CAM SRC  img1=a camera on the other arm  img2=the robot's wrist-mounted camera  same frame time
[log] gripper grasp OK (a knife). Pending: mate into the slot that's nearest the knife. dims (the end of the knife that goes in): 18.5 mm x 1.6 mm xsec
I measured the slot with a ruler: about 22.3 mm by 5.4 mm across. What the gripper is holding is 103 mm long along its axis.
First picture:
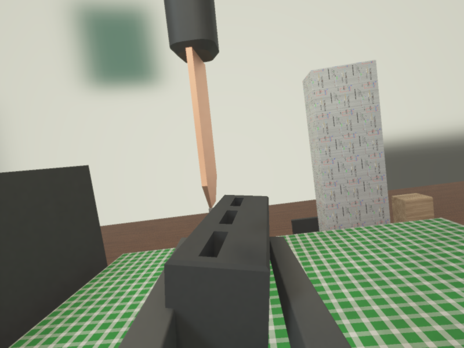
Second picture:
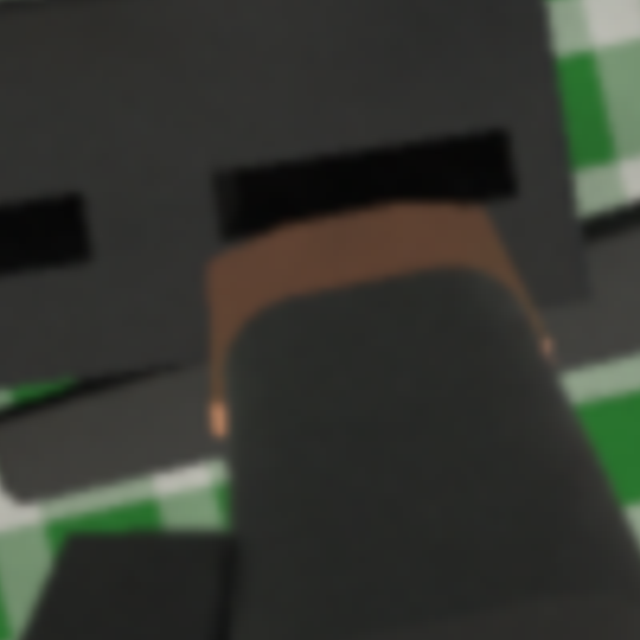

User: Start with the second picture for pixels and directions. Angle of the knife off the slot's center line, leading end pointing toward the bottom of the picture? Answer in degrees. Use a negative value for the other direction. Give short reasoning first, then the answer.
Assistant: Leading end at (342, 222)
50 mm back along its center line: (389, 412)
If it were straight, that would be at (325, 330)
The difference has a component of 82.3 px toward the bottom of the picture
At about 19.18 px/mm, that's 82.3 / 19.18 = 4.3 mm
Its back end leans asin(4.3 / 50) = 5° that way, so its leading end points toward the top of the picture
So: -5

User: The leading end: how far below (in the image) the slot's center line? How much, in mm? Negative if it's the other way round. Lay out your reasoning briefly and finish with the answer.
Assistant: Leading end at (342, 222), slot at (364, 185)
Gap along the axis ≈ 12.1 mm
Pushed straight in, it lands at (345, 203)
Its miss has a component of 18.4 px toward the bottom of the picture
Scale that way ≈ 13.63 px/mm
Offset = 18.4 / 13.63 = 1.3 mm
So: 1.3
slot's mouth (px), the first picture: (215, 242)
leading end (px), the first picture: (212, 204)
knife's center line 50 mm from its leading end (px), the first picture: (194, 39)
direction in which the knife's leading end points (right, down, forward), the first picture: [0.10, 0.98, 0.16]
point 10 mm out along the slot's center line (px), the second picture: (363, 199)
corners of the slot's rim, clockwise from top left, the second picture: (209, 171), (509, 126), (520, 198), (220, 243)
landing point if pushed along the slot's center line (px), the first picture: (212, 240)

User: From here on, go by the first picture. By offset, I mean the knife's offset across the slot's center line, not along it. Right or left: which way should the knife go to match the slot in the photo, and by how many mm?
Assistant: Right, 0.8 mm

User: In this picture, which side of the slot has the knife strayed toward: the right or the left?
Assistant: It has strayed toward the left.
